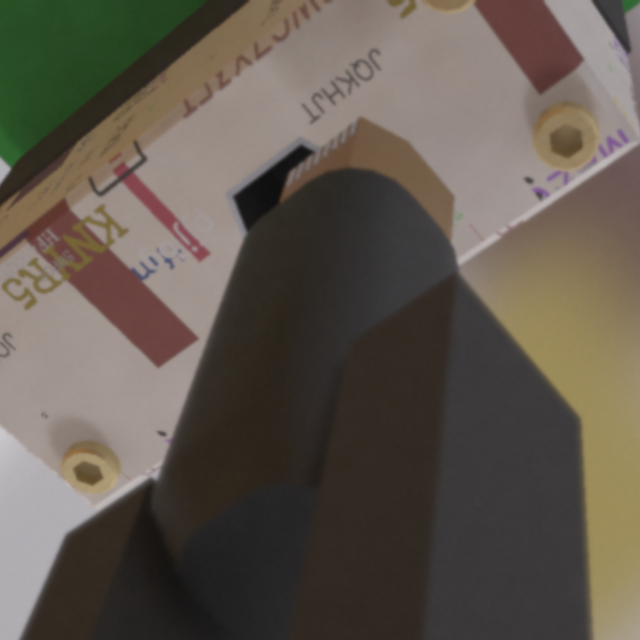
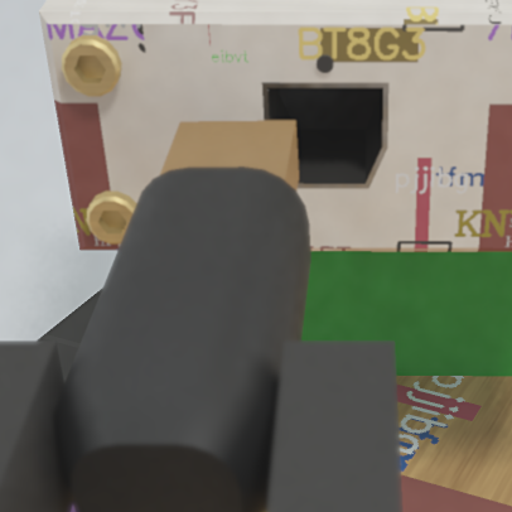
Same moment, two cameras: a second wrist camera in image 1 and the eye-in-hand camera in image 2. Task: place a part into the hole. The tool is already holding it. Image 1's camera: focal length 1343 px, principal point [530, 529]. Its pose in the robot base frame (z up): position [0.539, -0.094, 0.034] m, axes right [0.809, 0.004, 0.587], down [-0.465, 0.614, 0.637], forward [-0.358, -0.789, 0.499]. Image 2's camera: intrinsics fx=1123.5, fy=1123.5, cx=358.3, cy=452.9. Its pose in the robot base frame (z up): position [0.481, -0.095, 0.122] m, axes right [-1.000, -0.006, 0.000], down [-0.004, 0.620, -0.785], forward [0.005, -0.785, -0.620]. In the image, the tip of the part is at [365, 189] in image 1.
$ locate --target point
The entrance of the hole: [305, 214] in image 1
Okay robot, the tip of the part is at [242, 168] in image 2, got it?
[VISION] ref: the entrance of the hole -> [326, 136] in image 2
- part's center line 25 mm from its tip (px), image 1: [340, 313]
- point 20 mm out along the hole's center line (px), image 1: [277, 309]
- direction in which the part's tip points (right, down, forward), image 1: [-0.02, -0.60, 0.80]
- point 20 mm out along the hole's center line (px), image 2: [320, 212]
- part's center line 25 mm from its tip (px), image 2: [214, 277]
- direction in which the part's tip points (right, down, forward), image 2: [0.03, -0.62, 0.78]
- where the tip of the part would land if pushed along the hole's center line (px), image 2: [247, 141]
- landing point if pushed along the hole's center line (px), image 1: [372, 158]

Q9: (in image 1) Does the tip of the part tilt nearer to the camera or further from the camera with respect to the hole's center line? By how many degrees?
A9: further, 1°

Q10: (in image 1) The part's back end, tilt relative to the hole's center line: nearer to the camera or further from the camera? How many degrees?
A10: nearer, 1°

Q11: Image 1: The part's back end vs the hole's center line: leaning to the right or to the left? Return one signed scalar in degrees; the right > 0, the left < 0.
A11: 0

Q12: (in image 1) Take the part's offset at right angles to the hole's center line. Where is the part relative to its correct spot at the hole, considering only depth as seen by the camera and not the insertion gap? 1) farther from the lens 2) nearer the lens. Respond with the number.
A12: 2

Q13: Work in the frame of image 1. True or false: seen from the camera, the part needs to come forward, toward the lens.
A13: False

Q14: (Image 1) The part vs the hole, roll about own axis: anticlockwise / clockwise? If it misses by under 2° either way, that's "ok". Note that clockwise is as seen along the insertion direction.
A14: ok

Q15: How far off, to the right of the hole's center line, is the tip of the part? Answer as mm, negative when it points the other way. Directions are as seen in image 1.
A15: 4.9

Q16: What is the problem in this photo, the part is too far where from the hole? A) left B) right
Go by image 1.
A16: B
